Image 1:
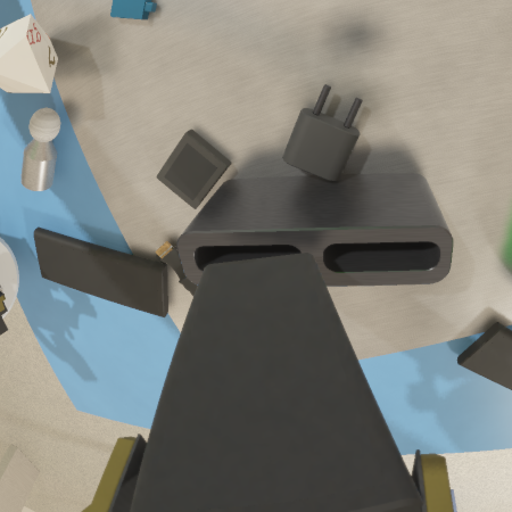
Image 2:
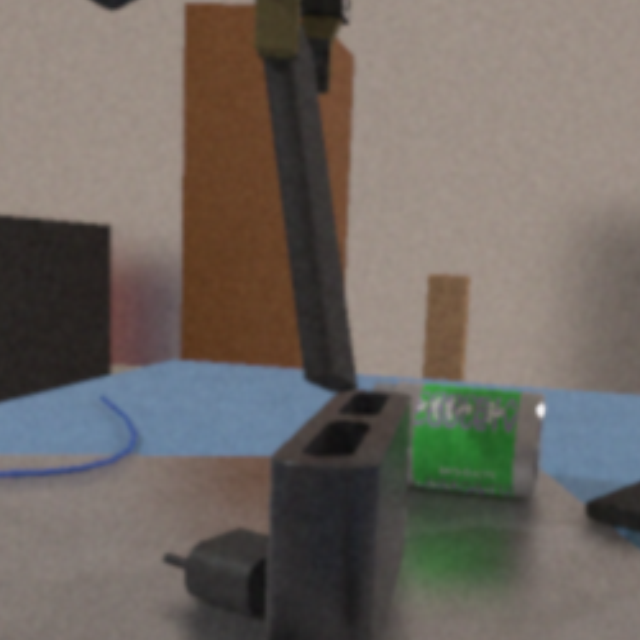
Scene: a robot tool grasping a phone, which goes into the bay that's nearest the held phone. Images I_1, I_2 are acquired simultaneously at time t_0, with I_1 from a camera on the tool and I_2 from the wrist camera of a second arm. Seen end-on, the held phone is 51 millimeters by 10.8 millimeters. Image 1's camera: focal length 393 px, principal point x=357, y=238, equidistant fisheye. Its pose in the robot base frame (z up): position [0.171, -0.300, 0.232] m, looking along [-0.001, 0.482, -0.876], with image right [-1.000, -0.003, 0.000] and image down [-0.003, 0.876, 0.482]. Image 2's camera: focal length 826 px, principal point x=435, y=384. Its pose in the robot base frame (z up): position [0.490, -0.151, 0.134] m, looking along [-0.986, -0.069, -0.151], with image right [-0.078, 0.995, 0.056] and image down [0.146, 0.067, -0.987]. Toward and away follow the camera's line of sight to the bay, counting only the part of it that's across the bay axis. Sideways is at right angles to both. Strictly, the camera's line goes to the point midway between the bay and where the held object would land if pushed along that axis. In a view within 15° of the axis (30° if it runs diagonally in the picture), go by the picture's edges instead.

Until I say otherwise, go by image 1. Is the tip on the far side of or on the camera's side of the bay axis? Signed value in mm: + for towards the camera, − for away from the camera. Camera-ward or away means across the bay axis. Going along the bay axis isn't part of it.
9.0
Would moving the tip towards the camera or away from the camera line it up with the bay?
Away
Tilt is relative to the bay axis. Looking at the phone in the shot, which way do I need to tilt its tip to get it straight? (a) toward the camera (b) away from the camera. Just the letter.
a
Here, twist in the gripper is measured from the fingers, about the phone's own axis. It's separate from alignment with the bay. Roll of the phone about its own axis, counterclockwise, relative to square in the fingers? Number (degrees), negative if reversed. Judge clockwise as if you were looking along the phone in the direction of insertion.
1
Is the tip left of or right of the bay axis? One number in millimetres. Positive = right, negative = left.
7.3
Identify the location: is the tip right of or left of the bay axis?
Right
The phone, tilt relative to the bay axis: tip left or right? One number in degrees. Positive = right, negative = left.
-6
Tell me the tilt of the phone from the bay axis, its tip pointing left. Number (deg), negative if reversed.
6
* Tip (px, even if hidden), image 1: x=259, y=269
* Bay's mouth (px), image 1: x=246, y=259
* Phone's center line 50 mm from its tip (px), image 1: x=259, y=320
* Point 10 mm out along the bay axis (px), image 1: x=241, y=271
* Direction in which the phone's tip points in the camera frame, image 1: [-0.23, -0.27, 0.93]
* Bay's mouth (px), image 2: x=339, y=436
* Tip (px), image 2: x=333, y=386
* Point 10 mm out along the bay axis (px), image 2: x=340, y=407
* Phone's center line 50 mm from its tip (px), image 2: x=314, y=244
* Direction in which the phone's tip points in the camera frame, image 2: [0.14, 0.98, -0.10]
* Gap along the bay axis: 15.2 mm
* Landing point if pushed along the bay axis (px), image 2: x=331, y=429
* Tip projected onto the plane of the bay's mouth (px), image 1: x=266, y=251
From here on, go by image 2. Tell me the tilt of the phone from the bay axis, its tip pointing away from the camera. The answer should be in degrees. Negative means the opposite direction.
-16
